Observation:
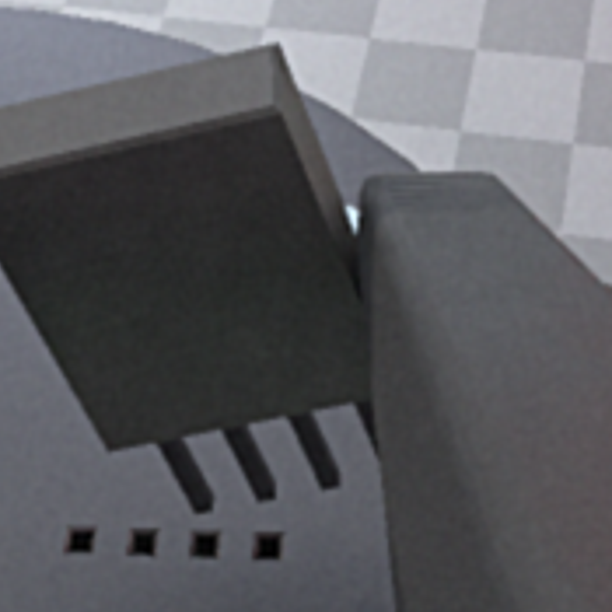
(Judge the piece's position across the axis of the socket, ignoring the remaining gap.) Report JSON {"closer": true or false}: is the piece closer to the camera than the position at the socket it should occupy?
{"closer": true}
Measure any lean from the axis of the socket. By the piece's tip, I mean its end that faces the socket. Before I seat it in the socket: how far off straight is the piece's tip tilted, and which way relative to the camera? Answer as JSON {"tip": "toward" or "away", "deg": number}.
{"tip": "toward", "deg": 6}
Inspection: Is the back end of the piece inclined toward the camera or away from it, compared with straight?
The back end is inclined 6° away from the camera.
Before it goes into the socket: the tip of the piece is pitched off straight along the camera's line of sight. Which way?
Toward the lens
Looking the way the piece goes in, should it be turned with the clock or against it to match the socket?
With it
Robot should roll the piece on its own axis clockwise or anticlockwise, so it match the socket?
clockwise
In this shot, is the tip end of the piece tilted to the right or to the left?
It's tilted to the right.
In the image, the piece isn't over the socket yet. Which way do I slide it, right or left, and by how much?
Left, 7.2 mm
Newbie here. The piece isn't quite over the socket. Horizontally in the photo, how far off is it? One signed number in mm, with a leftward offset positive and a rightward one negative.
-7.2 mm
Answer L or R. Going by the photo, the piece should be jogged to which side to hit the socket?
L
